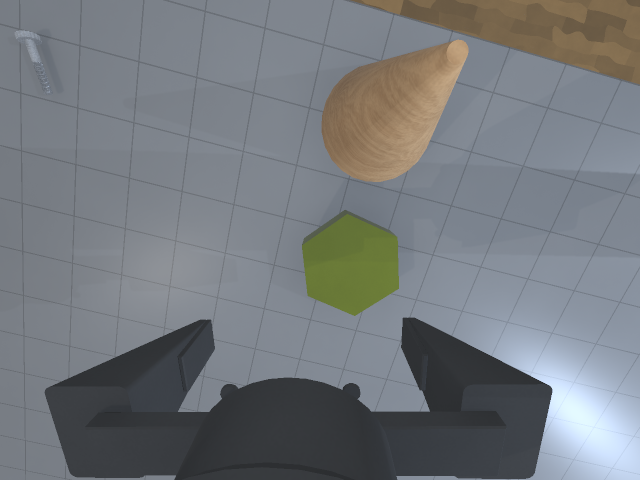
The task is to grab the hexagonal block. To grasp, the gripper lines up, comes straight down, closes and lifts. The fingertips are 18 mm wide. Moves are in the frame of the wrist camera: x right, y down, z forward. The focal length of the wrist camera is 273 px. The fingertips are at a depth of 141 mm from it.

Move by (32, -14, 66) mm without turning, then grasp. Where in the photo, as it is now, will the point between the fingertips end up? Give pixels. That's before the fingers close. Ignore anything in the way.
(352, 284)

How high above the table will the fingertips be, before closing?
14 mm

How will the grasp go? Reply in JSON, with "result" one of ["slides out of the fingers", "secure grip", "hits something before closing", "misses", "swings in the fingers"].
{"result": "secure grip"}
